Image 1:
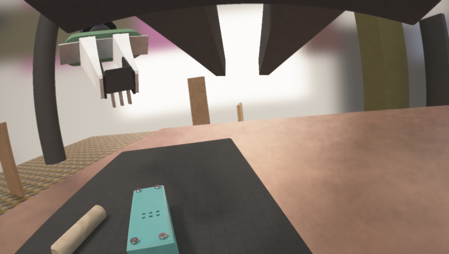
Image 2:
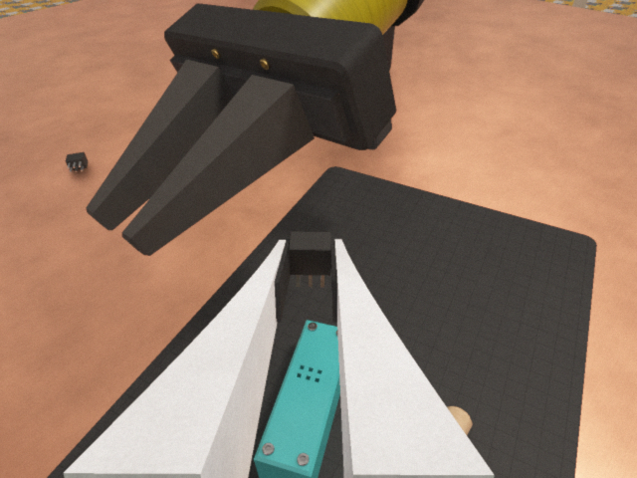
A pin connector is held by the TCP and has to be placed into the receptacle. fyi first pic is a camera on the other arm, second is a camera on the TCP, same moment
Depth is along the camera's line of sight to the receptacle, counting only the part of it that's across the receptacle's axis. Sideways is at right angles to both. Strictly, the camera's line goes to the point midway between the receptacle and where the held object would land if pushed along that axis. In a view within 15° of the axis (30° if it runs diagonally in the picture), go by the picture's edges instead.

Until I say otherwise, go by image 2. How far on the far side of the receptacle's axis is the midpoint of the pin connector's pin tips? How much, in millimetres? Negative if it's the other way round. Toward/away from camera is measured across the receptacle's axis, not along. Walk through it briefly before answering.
Image 2: leading end at (310, 281), receptacle at (309, 373)
Image 1: leading end at (122, 105), receptacle at (150, 214)
Let g be the gap along the axis, d the offset away from image 2's camera, and s the offset to the right in image 2
s ≈ 2.8 mm
In image 2 it looks 37.1 mm out along the axis: 0.5 g + 0.86 d - 0.01 s = 37.1
In image 1 it looks 65.5 mm out along the axis: 0.87 g - 0.48 d - 0.11 s = 65.5
Solving: g = 75.3 mm, d = -0.6 mm
=> -0.6
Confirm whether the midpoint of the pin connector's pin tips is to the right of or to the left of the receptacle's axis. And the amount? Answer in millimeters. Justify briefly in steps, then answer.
Leading end at (310, 281), receptacle at (309, 373)
Gap along the axis ≈ 75.3 mm
Pushed straight in, it lands at (314, 374)
Its miss has a component of 5.3 px right
Scale that way ≈ 1.85 px/mm
Offset = 5.3 / 1.85 = 2.9 mm
=> 2.9 mm right
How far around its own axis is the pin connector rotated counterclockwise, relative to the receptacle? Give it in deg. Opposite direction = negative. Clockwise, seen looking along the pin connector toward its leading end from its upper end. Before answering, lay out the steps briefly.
Across its leading end, its midline runs from (296, 281) to (324, 281)
Matched to the receptacle, that would run from (297, 278) to (323, 284)
So it's rolled about 16° counterclockwise
=> 16
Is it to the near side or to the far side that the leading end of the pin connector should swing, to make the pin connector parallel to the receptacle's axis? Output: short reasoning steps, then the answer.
Leading end at (310, 281)
20 mm back along its center line: (310, 245)
If it were straight, that would be at (308, 247)
The difference has a component of 2.2 px to the far side
At about 1.75 px/mm, that's 2.2 / 1.75 = 1.3 mm
Its upper end leans asin(1.3 / 20) = 4° that way, so its leading end points to the near side
=> far side
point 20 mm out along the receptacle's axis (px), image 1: (143, 188)
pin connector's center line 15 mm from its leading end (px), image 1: (118, 81)
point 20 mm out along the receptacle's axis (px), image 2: (308, 352)
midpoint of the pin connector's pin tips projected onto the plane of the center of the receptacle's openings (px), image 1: (146, 215)
